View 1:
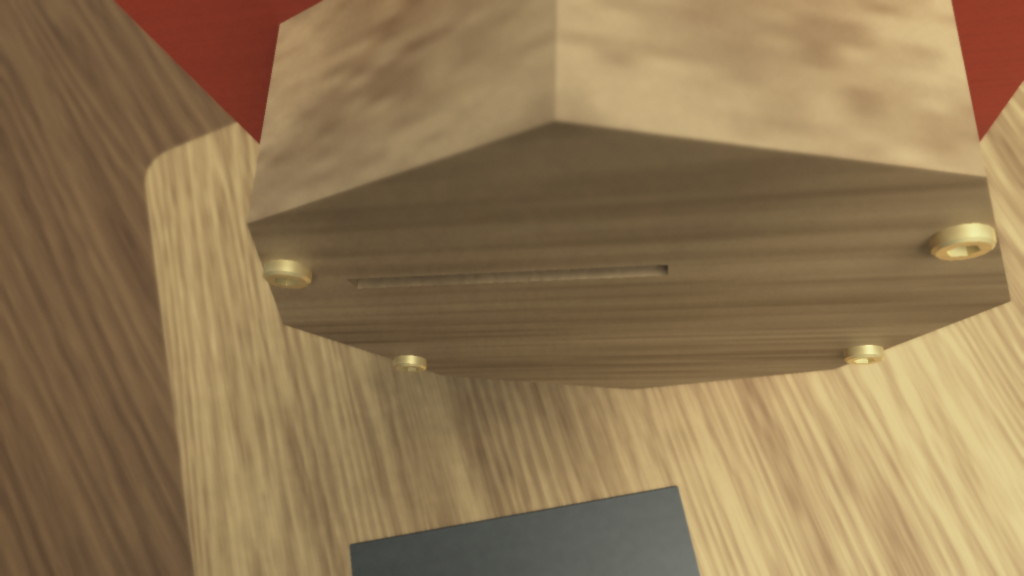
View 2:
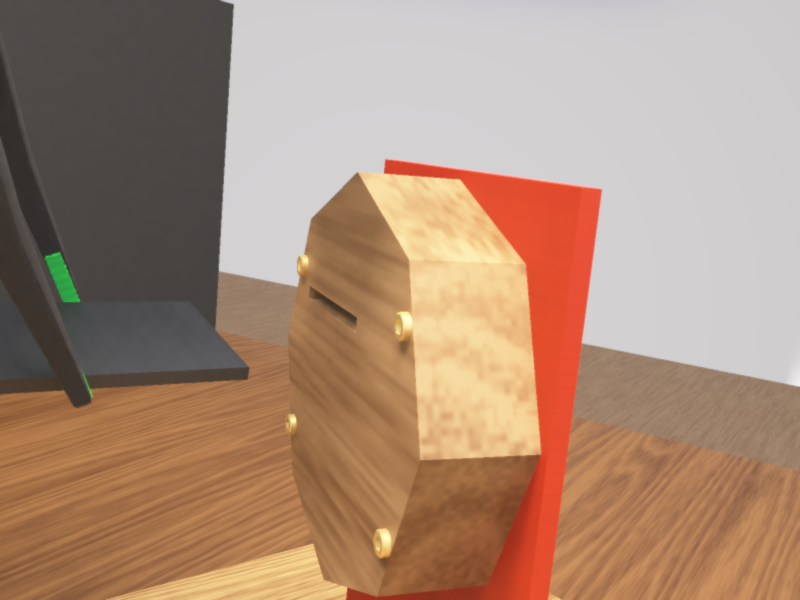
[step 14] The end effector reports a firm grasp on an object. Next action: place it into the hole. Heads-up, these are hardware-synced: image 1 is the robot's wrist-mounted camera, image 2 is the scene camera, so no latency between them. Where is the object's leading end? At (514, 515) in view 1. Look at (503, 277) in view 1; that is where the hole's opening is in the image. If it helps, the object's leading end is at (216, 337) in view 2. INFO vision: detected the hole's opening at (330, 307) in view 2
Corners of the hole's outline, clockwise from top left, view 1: (346, 279), (667, 264), (668, 275), (357, 288)
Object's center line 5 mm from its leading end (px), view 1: (521, 552)
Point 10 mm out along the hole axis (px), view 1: (500, 344)
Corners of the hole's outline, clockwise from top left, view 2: (309, 285), (357, 317), (355, 332), (308, 298)
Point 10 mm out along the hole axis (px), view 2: (297, 306)
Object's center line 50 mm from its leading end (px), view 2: (24, 343)
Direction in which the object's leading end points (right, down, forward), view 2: [0.84, -0.01, 0.55]
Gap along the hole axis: 0.0325 m
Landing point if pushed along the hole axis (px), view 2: (329, 338)
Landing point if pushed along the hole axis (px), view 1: (521, 297)

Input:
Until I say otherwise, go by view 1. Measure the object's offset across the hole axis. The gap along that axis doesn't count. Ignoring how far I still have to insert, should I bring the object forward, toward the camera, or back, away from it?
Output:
I should bring it forward.

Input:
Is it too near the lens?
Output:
No

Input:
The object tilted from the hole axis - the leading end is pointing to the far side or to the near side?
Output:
Far side

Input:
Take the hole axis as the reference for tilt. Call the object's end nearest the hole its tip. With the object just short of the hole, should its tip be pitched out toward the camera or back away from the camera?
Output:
Out toward the camera

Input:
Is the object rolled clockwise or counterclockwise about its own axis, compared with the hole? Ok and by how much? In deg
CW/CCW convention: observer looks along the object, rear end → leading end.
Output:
Clockwise, 10.0 degrees

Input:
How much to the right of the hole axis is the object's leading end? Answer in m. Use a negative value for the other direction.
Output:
0.0029

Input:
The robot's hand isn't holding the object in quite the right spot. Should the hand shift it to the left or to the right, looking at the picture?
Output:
It should shift it to the left.
